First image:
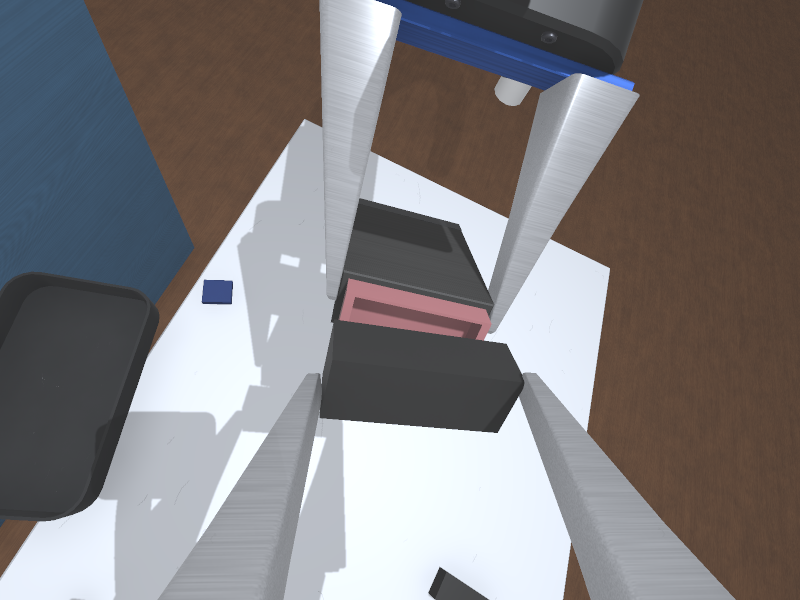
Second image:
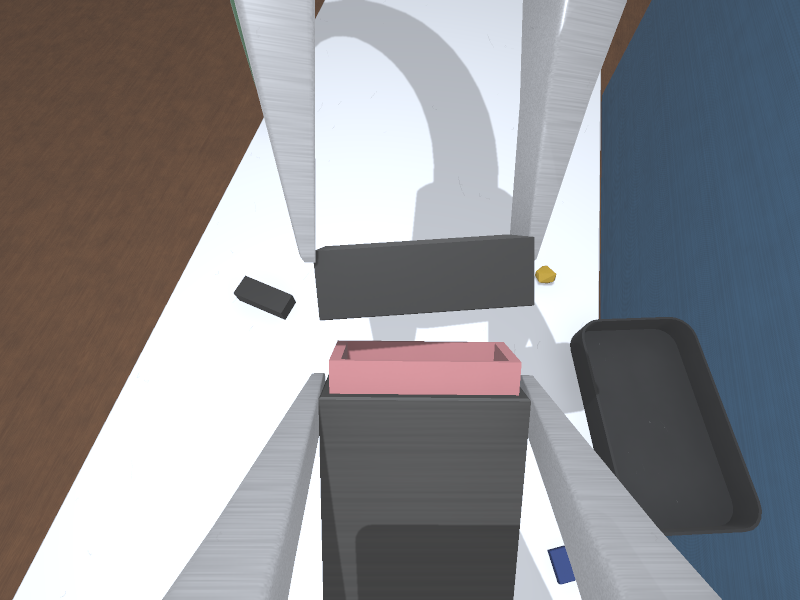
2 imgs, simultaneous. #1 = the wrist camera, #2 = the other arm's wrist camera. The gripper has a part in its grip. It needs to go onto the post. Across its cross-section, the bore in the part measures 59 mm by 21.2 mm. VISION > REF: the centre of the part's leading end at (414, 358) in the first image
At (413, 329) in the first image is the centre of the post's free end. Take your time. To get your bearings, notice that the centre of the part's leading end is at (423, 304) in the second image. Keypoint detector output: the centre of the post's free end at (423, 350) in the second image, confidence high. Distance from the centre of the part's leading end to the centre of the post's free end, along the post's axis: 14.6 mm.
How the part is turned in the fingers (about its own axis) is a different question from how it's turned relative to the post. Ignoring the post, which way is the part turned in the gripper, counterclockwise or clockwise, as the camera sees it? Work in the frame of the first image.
It's turned clockwise in the gripper.
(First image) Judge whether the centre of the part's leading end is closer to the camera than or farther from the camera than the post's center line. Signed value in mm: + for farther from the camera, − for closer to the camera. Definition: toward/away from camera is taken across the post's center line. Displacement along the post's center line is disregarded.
2
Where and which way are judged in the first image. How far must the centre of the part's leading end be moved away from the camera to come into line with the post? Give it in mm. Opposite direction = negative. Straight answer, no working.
-2
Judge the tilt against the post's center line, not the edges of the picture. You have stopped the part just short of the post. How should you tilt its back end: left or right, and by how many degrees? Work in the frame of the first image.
Left, 4°
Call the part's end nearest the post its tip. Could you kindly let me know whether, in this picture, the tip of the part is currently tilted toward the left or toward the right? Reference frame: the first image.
The tip is tilted toward the left.
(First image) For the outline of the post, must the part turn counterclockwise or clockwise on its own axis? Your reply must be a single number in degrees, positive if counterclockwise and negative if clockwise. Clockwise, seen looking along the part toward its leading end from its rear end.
-1
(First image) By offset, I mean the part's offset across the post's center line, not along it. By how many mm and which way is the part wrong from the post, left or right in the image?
1 mm left
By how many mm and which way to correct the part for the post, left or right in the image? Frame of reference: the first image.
1 mm right
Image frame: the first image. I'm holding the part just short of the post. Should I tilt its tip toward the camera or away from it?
Away from the camera.
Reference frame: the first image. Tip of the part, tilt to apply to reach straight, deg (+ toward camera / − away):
-3°
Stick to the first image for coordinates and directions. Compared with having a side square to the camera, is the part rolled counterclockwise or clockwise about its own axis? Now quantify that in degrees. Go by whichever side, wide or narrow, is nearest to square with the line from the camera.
25° clockwise
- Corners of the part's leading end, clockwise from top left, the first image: (334, 318), (506, 343), (481, 391), (322, 373)
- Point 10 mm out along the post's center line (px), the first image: (415, 345)
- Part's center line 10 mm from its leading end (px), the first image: (419, 378)
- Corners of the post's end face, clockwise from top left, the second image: (337, 340), (503, 342), (521, 362), (328, 360)
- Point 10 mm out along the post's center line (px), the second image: (424, 320)
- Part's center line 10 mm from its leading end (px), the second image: (422, 273)
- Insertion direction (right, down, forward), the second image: [-0.02, 0.98, 0.20]
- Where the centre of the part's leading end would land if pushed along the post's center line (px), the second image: (422, 348)
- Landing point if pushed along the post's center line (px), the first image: (412, 334)
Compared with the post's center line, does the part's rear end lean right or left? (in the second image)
Left
